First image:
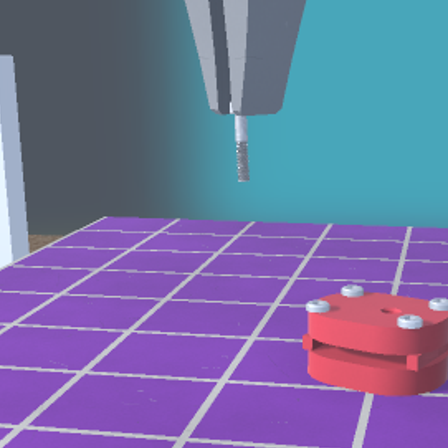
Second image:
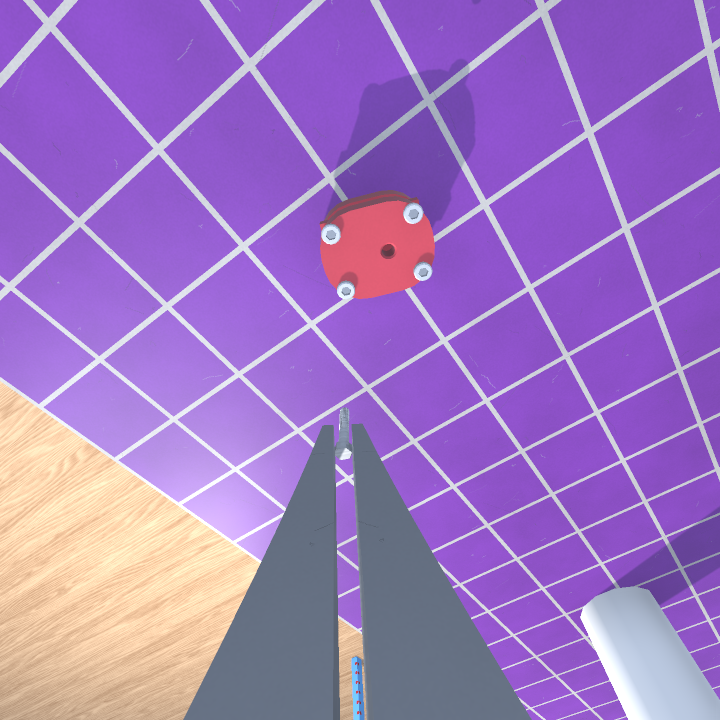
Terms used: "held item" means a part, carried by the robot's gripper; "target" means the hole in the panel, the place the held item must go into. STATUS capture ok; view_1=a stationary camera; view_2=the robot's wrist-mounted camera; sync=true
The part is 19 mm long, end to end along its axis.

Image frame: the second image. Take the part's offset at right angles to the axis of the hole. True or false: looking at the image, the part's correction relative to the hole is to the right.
True
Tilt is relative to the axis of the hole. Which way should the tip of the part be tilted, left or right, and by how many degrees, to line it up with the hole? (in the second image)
Left, 2.6 degrees
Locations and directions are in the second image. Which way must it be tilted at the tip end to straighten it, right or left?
left
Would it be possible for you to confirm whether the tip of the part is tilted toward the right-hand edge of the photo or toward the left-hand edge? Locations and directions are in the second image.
It is tilted toward the right-hand edge.
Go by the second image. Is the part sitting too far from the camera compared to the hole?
Yes
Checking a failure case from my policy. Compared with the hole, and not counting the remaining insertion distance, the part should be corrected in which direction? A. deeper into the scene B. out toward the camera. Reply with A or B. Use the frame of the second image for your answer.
B
